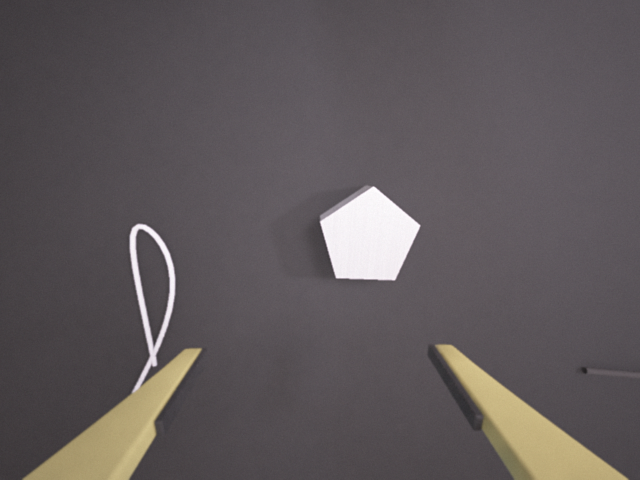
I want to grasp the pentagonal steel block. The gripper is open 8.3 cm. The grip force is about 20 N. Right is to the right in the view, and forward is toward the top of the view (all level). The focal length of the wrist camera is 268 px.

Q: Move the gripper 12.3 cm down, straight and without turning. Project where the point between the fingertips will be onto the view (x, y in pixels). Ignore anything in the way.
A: (317, 256)

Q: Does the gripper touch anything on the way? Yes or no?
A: Yes
